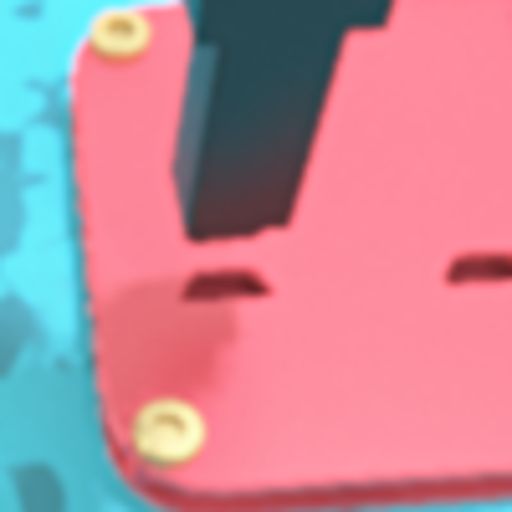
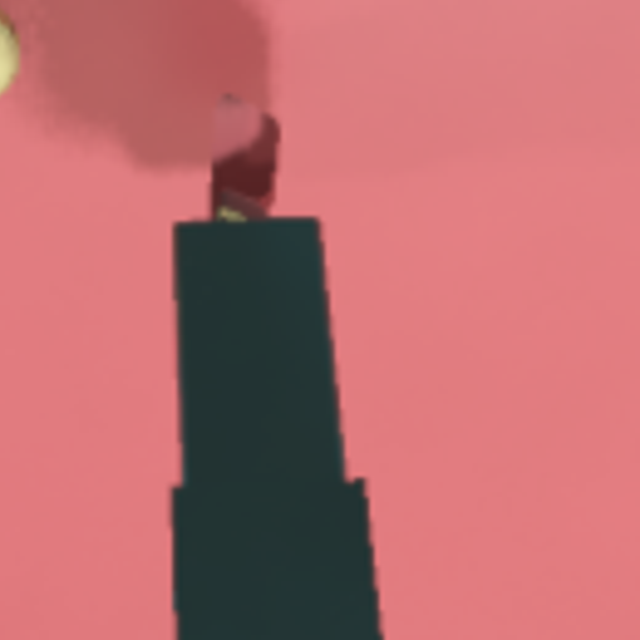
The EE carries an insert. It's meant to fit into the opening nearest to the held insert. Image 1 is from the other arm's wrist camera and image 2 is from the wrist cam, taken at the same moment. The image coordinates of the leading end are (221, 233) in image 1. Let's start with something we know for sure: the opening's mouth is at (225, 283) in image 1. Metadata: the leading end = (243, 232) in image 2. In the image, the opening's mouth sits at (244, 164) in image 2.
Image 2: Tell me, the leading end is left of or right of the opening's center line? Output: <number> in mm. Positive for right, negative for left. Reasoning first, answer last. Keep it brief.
Leading end at (243, 232), opening at (244, 164)
Gap along the axis ≈ 9.3 mm
Pushed straight in, it lands at (236, 144)
Its miss has a component of 6.4 px left
Scale that way ≈ 17.13 px/mm
Offset = 6.4 / 17.13 = 0.4 mm
Final answer: -0.4
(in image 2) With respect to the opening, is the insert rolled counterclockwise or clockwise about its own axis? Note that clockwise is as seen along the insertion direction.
Counterclockwise
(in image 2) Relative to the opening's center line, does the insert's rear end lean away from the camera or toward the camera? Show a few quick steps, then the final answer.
If it were straight, the insert would be seen about 34° from end-on
It's seen about 36° from end-on
Its rear end leans 36 - 34 = 2° away from the camera, so its leading end points toward the camera
Final answer: Away
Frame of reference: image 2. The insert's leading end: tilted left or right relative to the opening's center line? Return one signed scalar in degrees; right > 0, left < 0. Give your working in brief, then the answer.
Leading end at (243, 232)
30 mm back along its center line: (268, 593)
If it were straight, that would be at (270, 575)
The difference has a component of 2.9 px left
At about 20.63 px/mm, that's 2.9 / 20.63 = 0.1 mm
Its rear end leans asin(0.1 / 30) = 0° that way
Final answer: 0
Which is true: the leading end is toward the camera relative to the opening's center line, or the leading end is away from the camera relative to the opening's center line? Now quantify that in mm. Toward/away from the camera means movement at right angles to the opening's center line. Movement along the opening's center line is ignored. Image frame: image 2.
Toward, 1.4 mm
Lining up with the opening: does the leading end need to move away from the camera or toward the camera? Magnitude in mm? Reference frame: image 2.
Away, 1.4 mm
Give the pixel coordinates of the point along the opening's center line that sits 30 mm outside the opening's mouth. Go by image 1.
(263, 73)
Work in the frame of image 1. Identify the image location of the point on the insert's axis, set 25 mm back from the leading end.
(265, 41)
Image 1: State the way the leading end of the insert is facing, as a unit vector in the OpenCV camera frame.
[-0.06, 0.44, 0.89]
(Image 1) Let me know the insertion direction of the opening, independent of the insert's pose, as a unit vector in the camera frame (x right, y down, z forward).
[-0.02, 0.44, 0.90]
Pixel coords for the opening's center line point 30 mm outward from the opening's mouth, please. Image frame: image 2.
(270, 480)
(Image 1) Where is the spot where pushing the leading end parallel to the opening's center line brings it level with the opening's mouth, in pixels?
(212, 289)
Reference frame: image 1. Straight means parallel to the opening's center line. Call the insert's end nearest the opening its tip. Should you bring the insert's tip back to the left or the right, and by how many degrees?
The right, 2°
